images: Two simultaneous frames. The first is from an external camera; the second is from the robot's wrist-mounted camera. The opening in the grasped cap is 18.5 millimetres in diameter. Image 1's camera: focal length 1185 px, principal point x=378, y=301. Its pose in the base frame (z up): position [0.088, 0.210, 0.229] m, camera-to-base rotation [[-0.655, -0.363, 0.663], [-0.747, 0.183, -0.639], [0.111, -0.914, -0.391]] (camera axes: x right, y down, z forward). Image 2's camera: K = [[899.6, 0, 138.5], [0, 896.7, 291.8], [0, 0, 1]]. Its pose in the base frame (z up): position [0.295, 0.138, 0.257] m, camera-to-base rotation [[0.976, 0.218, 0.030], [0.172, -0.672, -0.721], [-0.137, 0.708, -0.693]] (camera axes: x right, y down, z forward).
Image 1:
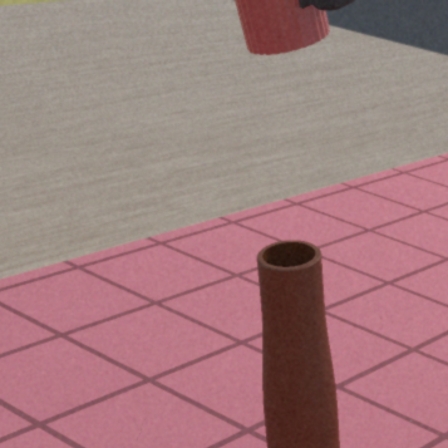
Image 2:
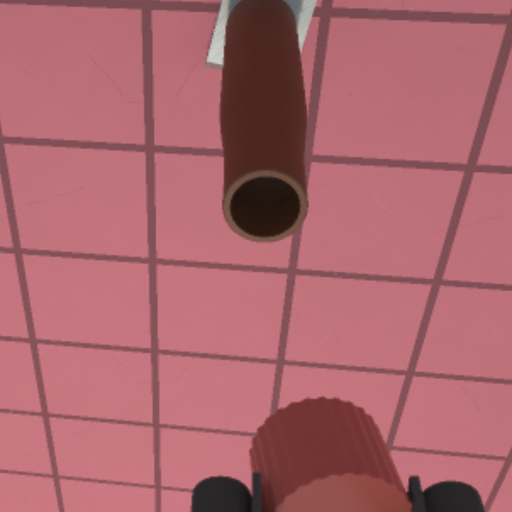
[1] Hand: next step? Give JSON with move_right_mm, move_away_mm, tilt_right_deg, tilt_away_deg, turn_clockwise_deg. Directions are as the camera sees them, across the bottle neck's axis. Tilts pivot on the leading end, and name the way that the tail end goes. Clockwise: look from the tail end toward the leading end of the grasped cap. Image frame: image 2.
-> {"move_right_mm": -6.8, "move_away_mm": -16.5, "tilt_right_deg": -9, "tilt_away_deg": 4, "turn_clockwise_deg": 0}
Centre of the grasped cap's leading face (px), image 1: x=288, y=39
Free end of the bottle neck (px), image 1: x=289, y=254
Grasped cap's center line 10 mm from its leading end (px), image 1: x=279, y=2
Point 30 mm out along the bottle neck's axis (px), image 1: x=281, y=152
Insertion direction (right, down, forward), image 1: [0.03, 0.86, 0.50]
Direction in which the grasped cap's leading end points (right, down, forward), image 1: [0.20, 0.85, 0.49]
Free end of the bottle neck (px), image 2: x=265, y=207
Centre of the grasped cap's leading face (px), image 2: x=315, y=450
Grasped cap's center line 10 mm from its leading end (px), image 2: x=328, y=491
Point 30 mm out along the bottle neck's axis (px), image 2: x=266, y=289
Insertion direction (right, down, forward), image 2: [0.10, -0.57, 0.81]
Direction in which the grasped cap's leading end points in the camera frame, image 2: [-0.03, -0.49, 0.87]
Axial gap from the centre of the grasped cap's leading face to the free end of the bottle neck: 5.41 cm
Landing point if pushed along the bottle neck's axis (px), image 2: x=300, y=271
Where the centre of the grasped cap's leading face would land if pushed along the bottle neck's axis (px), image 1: x=301, y=225

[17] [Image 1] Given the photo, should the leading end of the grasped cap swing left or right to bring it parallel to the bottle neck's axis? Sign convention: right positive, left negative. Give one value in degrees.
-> -10
